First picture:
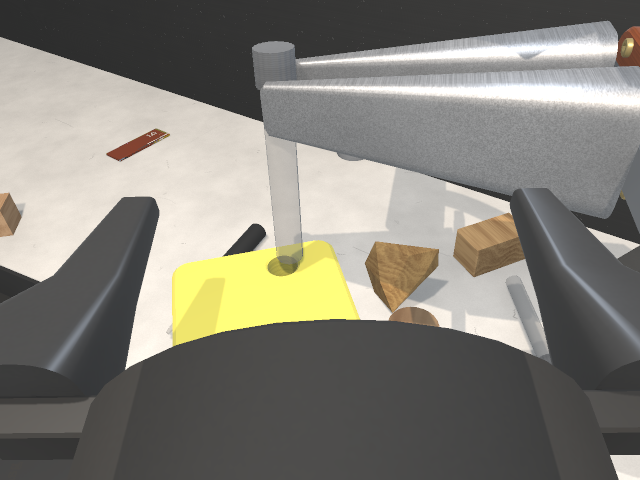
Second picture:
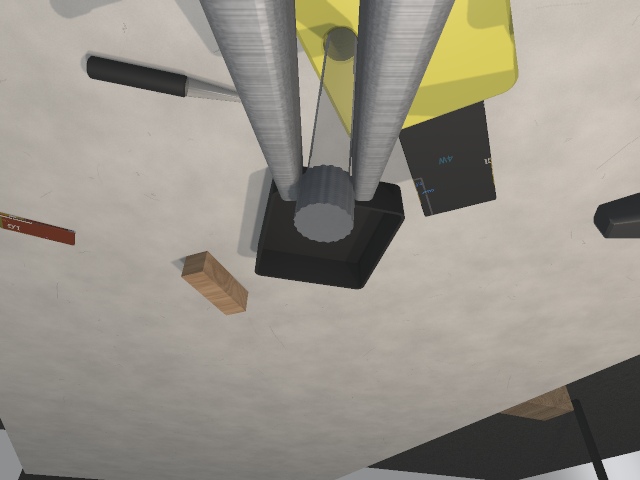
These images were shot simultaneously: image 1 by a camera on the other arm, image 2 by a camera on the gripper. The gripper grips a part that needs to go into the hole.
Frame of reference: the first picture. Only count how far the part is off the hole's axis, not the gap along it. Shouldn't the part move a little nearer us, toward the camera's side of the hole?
No
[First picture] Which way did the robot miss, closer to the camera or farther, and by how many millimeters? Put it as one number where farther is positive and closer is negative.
-1 mm
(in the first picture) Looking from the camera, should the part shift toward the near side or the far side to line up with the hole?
Far side
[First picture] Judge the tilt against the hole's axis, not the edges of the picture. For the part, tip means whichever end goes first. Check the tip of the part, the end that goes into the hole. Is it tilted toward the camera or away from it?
Toward the camera
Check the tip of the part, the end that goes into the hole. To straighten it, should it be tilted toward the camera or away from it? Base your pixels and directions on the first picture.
Away from it
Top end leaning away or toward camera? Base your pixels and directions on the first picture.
away
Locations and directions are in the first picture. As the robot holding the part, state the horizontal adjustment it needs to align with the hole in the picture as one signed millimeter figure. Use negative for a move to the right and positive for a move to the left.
+3 mm
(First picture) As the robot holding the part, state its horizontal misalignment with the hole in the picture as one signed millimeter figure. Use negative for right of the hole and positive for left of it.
-3 mm
